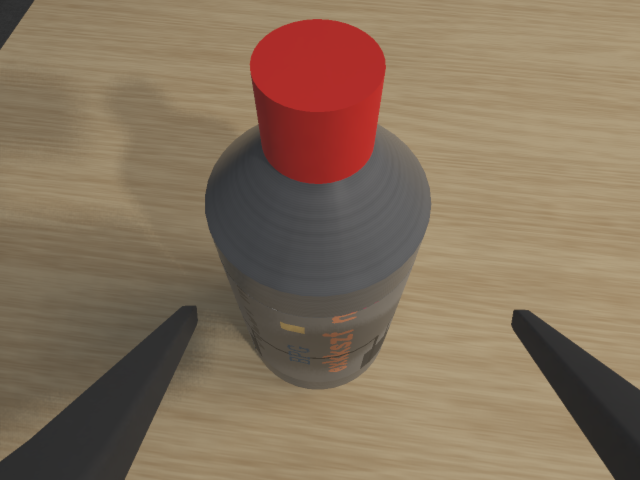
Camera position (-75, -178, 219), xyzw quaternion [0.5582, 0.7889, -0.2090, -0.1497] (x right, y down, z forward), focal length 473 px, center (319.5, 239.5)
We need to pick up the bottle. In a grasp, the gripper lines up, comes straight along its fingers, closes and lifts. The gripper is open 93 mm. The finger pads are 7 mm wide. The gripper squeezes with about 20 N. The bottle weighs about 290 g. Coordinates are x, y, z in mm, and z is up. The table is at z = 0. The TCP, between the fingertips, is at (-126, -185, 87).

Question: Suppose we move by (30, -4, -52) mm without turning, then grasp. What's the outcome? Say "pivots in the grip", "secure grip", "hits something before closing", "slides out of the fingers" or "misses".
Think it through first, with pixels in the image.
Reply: Open fingertips: (181, 436) and (437, 439)
Their height above the table: 34 mm
Way in: clear.
Between the pads: nothing. They close 29 mm short of it.
Answer: misses

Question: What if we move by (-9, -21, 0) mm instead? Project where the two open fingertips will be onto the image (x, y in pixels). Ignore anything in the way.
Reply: (150, 266) and (448, 270)

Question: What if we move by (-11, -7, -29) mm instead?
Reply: (210, 309) and (467, 312)

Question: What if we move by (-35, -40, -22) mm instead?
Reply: (156, 220) and (398, 223)

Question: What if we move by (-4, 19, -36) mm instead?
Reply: (273, 357) and (531, 360)
